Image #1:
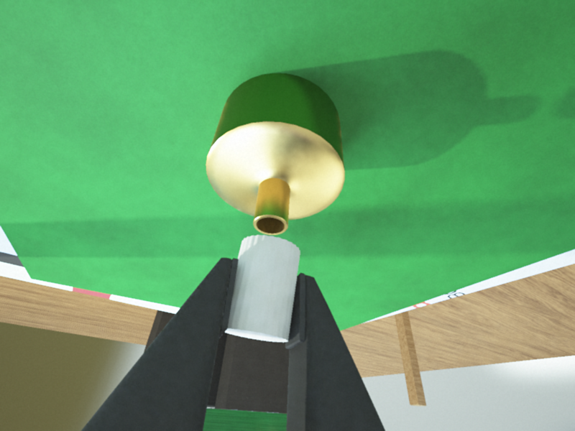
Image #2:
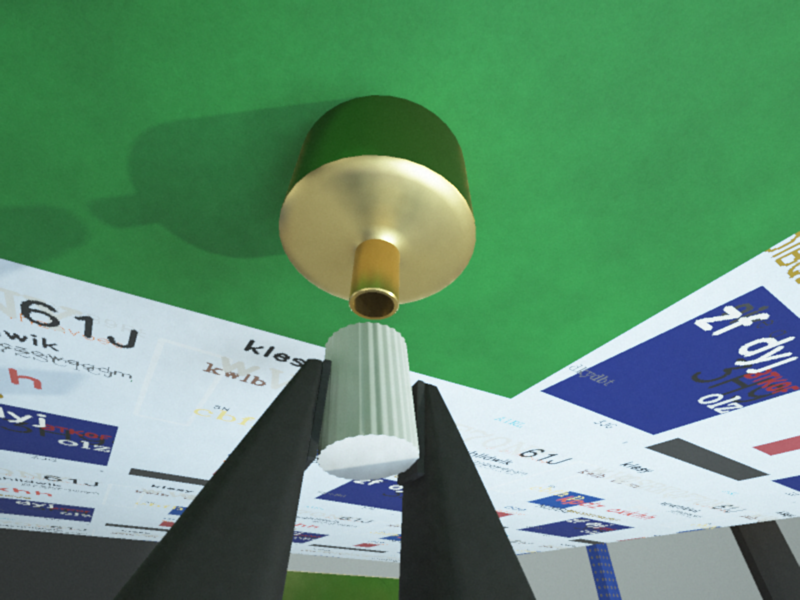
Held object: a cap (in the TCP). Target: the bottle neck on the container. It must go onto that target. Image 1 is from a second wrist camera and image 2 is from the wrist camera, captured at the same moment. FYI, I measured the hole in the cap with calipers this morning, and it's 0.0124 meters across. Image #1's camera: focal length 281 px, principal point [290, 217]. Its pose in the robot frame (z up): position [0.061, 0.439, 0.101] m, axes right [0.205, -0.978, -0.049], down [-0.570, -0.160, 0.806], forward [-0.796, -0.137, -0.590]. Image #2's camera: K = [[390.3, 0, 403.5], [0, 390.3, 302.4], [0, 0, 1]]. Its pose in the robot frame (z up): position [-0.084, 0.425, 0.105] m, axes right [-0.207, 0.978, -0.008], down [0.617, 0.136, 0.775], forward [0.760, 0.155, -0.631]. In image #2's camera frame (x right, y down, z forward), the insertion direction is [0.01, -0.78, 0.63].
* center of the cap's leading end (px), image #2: [366, 349]
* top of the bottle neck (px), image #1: [270, 225]
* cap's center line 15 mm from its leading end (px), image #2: [367, 411]
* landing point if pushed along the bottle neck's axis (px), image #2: [369, 313]
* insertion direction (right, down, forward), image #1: [0.05, -0.81, 0.59]
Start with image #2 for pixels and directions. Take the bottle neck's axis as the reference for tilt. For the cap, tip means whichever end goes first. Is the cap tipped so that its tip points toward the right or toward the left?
Its tip points toward the left.
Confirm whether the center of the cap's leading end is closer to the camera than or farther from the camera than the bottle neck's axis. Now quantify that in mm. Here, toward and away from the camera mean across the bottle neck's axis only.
3 mm farther
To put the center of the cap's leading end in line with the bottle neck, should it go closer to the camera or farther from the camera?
closer
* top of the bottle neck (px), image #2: [373, 305]
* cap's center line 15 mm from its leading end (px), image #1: [261, 299]
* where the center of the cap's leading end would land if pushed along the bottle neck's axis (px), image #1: [273, 220]
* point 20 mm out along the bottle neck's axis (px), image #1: [264, 283]
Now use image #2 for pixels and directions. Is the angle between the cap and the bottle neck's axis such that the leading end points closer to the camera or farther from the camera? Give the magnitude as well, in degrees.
7 degrees farther
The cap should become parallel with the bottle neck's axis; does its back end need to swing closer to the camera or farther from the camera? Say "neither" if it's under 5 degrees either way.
farther
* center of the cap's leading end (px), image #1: [271, 248]
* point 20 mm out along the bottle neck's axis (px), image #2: [367, 385]
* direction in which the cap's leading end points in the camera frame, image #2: [-0.09, -0.69, 0.72]
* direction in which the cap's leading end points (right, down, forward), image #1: [0.14, -0.86, 0.48]
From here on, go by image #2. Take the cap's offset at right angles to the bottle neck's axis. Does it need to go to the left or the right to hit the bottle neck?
right
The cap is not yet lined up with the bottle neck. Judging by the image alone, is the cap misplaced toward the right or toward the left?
Toward the left
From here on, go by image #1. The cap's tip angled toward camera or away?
toward
